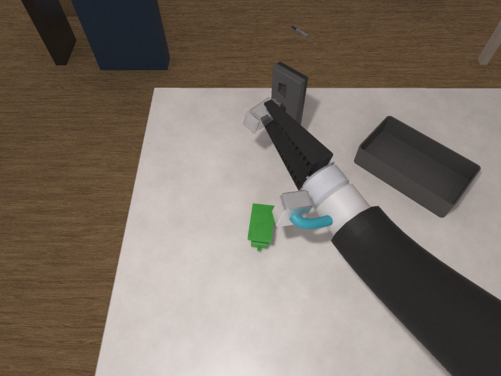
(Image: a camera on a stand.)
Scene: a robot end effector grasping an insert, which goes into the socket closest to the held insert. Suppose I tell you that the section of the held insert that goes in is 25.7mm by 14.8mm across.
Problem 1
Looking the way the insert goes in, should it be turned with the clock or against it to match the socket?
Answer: Against it

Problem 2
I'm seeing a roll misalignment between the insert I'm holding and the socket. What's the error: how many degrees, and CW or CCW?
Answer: 9° CW

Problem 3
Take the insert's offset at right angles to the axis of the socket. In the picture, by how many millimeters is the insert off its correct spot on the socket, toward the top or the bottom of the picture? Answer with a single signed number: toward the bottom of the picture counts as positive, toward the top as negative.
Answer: +11.5 mm

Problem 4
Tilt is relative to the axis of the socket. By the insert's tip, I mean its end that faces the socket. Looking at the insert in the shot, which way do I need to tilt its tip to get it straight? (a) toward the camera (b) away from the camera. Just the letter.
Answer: a

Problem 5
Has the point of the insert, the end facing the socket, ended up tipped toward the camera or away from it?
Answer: Away from it

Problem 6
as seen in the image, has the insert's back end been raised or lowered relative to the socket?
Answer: it's been raised.

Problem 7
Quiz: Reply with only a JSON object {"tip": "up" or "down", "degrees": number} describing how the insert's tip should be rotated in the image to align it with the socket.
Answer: {"tip": "up", "degrees": 4}
